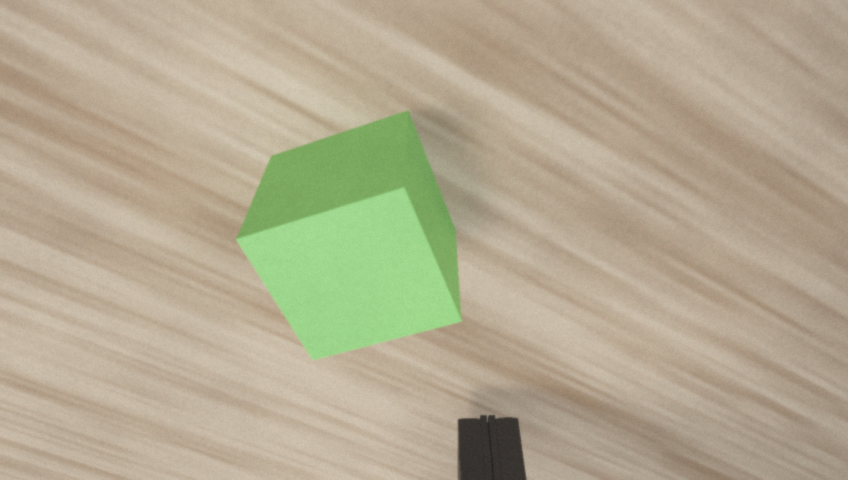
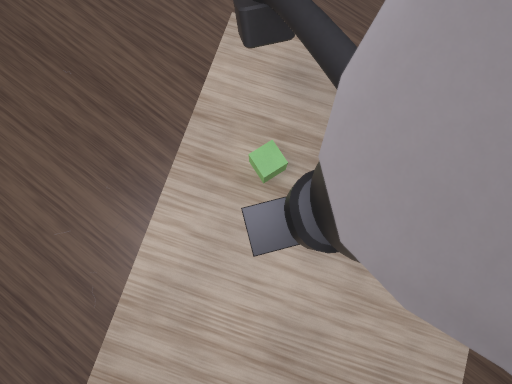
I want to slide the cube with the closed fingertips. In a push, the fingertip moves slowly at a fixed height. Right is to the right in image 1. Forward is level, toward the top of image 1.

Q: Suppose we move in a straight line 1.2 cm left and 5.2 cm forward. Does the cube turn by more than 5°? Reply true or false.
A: true

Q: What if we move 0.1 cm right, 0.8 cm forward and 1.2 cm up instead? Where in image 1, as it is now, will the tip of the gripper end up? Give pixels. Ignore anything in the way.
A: [500, 464]
